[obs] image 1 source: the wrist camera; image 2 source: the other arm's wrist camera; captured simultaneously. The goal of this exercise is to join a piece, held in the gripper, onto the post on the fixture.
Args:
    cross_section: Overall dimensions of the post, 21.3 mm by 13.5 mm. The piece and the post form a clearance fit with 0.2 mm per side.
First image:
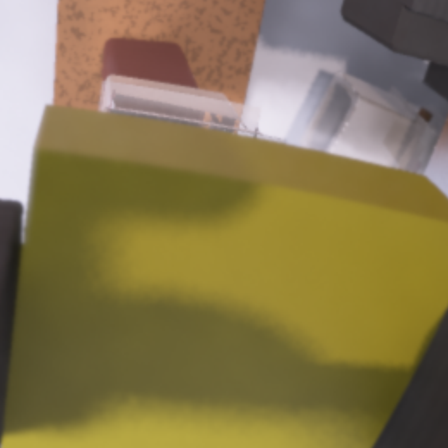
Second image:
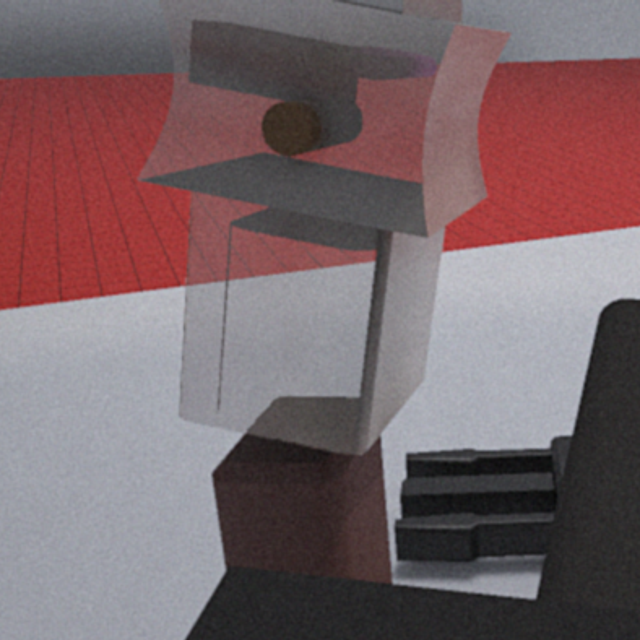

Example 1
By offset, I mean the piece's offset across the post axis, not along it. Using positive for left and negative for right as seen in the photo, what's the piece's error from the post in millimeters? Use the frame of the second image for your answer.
-1.8 mm
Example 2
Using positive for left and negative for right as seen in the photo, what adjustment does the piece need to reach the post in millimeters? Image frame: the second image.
+1.8 mm
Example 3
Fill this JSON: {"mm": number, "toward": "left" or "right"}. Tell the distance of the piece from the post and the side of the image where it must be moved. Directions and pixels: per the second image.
{"mm": 1.8, "toward": "left"}
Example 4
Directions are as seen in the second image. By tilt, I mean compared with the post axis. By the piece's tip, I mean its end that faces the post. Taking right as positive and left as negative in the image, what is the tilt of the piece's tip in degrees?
-11°
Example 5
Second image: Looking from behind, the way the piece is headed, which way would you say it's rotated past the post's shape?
Clockwise.
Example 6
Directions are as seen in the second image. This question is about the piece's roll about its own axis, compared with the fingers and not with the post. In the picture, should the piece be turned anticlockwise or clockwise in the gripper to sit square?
anticlockwise
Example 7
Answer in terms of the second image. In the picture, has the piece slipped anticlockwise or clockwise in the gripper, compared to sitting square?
clockwise
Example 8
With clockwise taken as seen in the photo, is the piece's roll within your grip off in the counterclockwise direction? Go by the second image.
No
